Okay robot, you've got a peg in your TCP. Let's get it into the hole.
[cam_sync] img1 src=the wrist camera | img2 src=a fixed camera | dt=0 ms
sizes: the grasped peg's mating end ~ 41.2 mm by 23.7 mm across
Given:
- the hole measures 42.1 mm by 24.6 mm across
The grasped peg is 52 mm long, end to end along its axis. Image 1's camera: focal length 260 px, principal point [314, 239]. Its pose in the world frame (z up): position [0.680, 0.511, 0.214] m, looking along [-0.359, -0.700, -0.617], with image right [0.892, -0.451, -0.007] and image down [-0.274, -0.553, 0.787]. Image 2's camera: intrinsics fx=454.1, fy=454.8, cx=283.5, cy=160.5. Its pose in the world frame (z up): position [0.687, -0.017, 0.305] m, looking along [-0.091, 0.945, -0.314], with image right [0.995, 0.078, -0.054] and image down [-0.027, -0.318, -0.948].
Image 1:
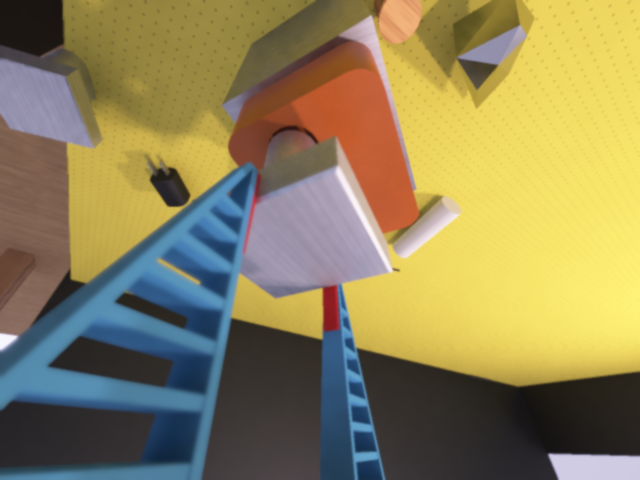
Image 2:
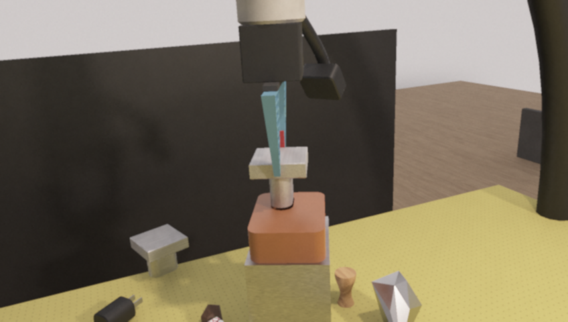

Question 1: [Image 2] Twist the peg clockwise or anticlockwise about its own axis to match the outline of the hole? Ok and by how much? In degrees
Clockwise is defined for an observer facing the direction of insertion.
0°

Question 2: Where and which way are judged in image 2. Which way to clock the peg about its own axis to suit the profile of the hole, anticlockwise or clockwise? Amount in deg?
0°

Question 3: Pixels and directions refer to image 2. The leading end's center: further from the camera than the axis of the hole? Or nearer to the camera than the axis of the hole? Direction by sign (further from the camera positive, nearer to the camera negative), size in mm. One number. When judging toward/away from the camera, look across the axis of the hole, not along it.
0.0

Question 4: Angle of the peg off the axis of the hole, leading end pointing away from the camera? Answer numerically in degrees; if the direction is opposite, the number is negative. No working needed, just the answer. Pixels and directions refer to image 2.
0

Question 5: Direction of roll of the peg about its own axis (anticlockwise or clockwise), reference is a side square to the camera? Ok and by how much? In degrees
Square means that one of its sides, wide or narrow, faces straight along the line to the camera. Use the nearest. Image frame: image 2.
clockwise, 6°
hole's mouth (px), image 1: [303, 164]
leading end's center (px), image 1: [302, 167]
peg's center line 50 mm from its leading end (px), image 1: [296, 249]
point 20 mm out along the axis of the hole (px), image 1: [301, 190]
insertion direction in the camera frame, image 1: [0.01, -0.79, 0.62]
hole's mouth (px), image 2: [282, 202]
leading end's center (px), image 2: [282, 200]
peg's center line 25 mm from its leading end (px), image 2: [281, 178]
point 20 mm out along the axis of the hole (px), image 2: [281, 185]
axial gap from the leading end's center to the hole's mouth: 2.8 mm
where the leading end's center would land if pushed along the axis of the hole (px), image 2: [282, 202]
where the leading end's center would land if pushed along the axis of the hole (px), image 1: [302, 164]
